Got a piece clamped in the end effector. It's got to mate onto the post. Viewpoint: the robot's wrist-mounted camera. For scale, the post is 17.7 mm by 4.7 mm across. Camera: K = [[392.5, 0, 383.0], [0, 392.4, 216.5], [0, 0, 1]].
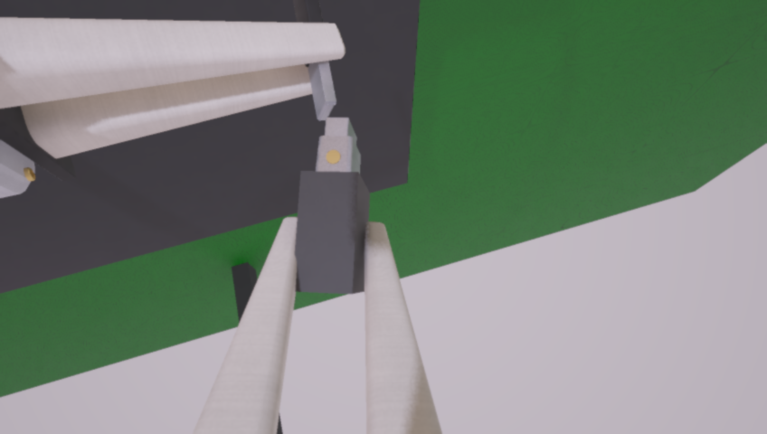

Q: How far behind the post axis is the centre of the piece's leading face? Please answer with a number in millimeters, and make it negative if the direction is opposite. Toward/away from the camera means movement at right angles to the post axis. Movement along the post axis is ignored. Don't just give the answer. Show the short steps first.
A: Leading end at (342, 127), post at (326, 113)
Gap along the axis ≈ 8.5 mm
Pushed straight on, it lands at (338, 109)
Its miss has a component of 1.9 px toward the viewer
Scale that way ≈ 0.94 px/mm
Offset = 1.9 / 0.94 = 2.0 mm
=> -2.0

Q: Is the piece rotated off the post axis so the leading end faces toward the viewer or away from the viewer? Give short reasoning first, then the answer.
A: If it were straight, the piece would be seen about 70° from end-on
It's seen about 68° from end-on
Its rear end leans 70 - 68 = 2° toward the viewer, so its leading end points away from the viewer
=> Away

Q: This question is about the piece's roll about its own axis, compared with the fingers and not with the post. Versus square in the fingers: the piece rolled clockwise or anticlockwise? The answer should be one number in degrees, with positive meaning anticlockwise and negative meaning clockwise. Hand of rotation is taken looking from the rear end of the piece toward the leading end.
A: 12

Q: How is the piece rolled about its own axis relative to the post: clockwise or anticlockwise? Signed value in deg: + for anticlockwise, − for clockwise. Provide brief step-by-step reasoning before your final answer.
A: Across its leading end, its midline runs from (331, 127) to (353, 127)
Matched to the post, that would run from (331, 125) to (352, 129)
So it's rolled about 26° anticlockwise
=> 26

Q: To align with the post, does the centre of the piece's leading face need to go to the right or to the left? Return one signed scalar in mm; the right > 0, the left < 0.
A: -5.3

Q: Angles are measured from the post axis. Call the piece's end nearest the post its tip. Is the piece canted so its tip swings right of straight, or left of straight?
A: Right

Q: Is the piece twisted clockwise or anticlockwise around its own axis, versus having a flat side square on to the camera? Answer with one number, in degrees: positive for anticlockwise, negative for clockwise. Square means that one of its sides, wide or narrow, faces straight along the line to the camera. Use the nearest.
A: 12
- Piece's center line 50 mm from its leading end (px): (335, 244)
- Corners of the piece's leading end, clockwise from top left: (325, 117), (348, 117), (357, 137), (336, 137)
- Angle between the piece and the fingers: 36 degrees
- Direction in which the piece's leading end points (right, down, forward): [0.04, -0.99, 0.16]
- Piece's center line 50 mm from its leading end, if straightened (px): (364, 242)
